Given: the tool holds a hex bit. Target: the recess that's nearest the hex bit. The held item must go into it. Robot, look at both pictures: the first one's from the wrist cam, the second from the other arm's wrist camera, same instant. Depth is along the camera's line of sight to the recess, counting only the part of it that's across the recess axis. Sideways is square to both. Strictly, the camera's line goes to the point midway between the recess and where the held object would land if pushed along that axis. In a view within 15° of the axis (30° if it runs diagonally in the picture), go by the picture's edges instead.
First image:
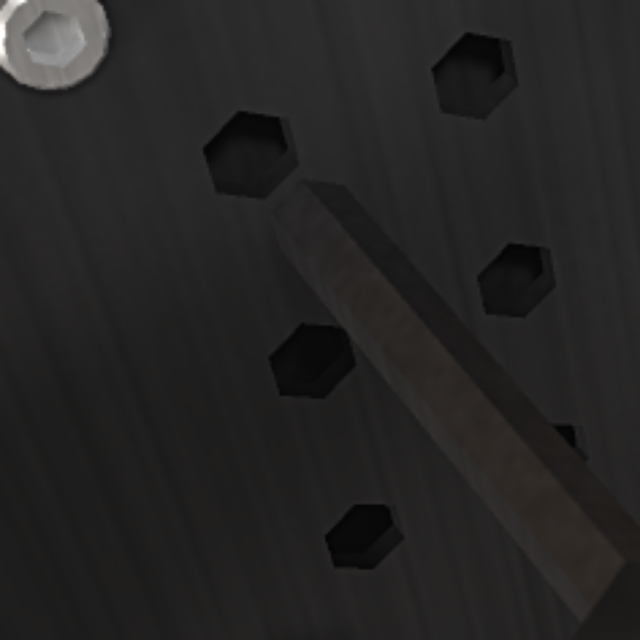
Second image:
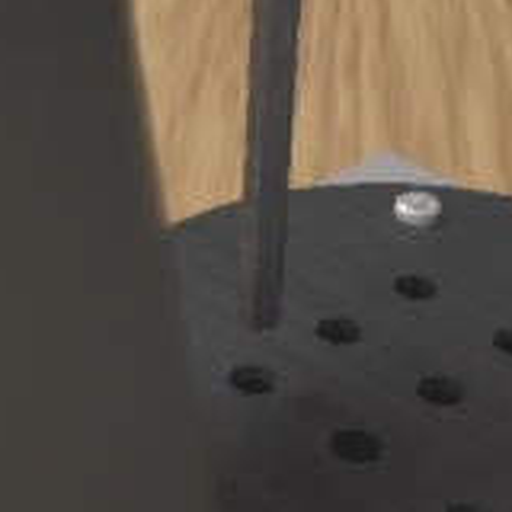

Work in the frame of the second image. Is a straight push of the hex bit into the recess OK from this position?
Yes. It's lined up and straight, so slide it straight in.

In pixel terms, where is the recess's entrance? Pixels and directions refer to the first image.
(252, 155)

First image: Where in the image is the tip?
(310, 214)

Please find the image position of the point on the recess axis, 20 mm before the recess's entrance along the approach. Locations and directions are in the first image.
(424, 363)

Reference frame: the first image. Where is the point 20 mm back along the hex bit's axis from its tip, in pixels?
(495, 436)

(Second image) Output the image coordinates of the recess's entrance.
(253, 379)

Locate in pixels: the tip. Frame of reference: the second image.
(258, 320)

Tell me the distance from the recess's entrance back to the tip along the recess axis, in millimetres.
6.5

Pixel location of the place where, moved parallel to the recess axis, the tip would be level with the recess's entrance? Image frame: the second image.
(254, 377)

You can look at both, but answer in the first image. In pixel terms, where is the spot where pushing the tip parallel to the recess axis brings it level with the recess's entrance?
(257, 151)
